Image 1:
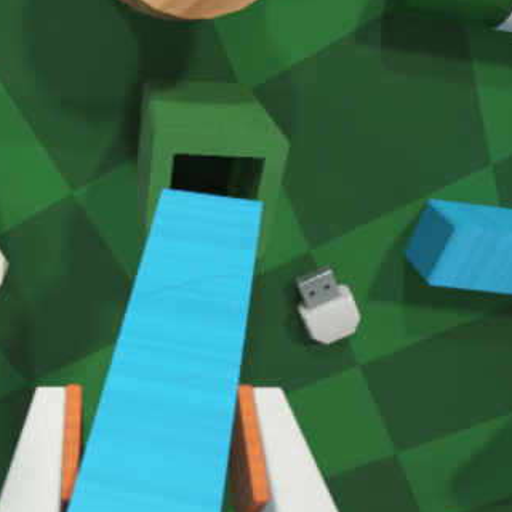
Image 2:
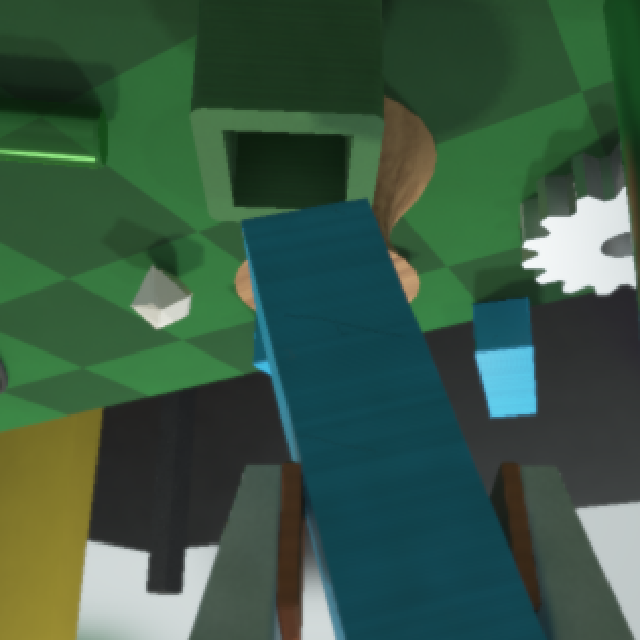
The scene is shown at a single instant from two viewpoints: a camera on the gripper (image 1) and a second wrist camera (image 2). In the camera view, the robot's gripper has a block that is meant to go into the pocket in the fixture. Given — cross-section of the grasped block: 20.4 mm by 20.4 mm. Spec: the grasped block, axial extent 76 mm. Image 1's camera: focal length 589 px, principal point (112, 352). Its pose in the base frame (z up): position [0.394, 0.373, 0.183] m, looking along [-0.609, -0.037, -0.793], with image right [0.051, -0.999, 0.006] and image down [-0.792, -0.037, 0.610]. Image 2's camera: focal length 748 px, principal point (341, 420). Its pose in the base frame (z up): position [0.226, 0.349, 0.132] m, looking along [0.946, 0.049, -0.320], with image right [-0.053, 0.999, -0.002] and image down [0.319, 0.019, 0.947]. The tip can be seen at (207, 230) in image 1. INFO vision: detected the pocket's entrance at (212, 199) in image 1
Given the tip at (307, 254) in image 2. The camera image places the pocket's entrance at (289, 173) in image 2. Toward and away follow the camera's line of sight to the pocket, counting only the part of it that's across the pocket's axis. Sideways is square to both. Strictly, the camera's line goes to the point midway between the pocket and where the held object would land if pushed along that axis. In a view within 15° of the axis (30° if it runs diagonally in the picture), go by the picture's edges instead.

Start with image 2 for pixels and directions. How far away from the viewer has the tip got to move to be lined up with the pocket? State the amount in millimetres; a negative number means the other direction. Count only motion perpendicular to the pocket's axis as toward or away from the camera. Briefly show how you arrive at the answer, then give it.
Image 2: tip at (307, 254), pocket at (289, 173)
Image 1: tip at (207, 230), pocket at (212, 199)
Let g be the gap along the axis, d the offset away from image 2's camera, and s the offset to the right in image 2
s ≈ 3.5 mm
In image 2 it looks 12.8 mm out along the axis: 0.8 g + 0.6 d - 0.01 s = 12.8
In image 1 it looks 5.8 mm out along the axis: 0.42 g - 0.8 d - 0.42 s = 5.8
Solving: g = 16.4 mm, d = -0.5 mm
Answer: 0.5
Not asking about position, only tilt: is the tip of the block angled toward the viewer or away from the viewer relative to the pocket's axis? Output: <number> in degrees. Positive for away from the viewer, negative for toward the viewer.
17
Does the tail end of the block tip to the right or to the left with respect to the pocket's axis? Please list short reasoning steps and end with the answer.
Tip at (307, 254)
50 mm back along its center line: (387, 509)
If it were straight, that would be at (301, 550)
The difference has a component of 78.4 px to the right
At about 7.11 px/mm, that's 78.4 / 7.11 = 11.0 mm
Its tail end leans asin(11.0 / 50) = 13° that way, so its tip points to the left
Answer: Right
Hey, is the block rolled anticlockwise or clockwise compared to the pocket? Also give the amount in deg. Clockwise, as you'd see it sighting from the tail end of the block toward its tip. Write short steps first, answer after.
Across its tip, its midline runs from (252, 264) to (361, 244)
Matched to the pocket, that would run from (251, 262) to (361, 245)
So it's rolled about 2° anticlockwise
Answer: Anticlockwise, 2°
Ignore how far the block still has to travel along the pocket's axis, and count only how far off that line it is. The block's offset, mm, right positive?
3.5 mm
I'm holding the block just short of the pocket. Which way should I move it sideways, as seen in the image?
Left.
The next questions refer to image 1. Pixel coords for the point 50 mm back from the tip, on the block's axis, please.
(165, 426)
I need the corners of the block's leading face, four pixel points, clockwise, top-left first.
(166, 189), (258, 202), (243, 268), (162, 255)
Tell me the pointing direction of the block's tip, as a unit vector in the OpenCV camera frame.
[0.23, -0.78, 0.58]
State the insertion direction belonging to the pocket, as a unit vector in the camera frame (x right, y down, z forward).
[-0.01, -0.61, 0.79]
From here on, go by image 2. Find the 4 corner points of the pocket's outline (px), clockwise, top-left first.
(222, 130), (353, 135), (345, 211), (233, 207)
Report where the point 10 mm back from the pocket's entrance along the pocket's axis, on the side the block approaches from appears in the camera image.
(287, 222)
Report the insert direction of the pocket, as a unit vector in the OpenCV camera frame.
[0.00, -0.95, 0.32]
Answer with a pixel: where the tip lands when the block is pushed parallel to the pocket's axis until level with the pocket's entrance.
(308, 172)
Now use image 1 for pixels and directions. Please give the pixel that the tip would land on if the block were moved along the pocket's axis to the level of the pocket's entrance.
(197, 200)
